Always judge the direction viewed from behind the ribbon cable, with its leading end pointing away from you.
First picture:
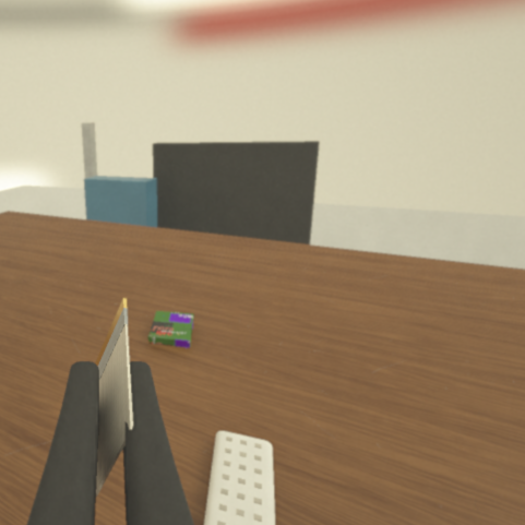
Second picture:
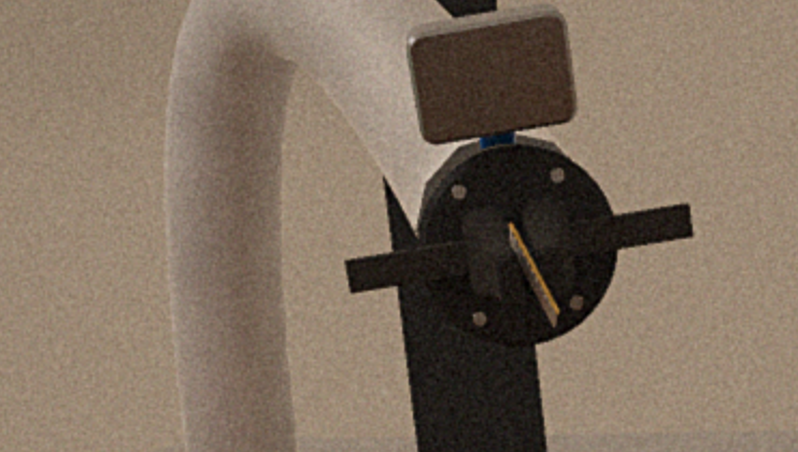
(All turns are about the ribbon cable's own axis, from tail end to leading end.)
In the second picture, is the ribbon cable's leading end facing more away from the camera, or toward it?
Toward
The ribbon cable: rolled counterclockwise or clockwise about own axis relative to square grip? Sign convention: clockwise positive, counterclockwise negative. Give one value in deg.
19
